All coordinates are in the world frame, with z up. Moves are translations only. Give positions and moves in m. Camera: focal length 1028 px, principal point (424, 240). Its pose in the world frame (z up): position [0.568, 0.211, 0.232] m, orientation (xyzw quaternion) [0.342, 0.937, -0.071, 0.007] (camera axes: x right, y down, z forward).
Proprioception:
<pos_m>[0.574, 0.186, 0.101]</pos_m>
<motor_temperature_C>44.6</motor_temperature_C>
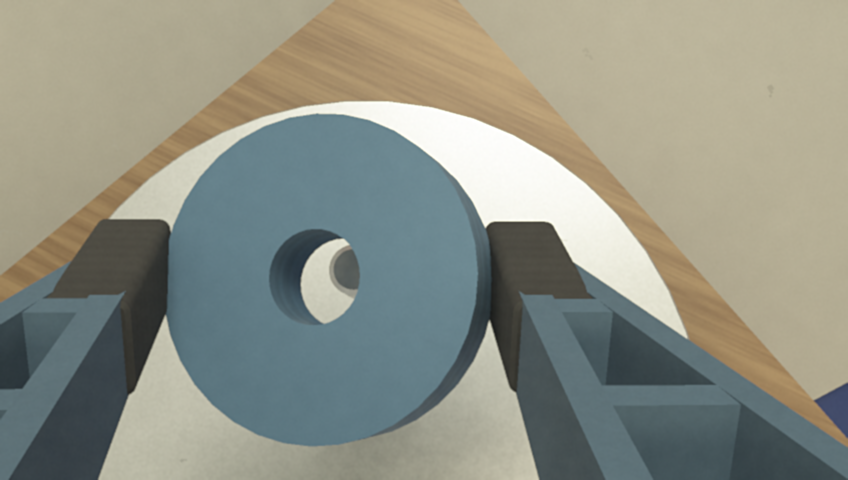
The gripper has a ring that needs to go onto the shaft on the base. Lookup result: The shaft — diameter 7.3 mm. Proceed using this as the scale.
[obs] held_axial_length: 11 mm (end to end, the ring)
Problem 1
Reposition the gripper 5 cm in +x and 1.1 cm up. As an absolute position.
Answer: [0.624, 0.186, 0.112]

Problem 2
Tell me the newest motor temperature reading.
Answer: 44.6 C
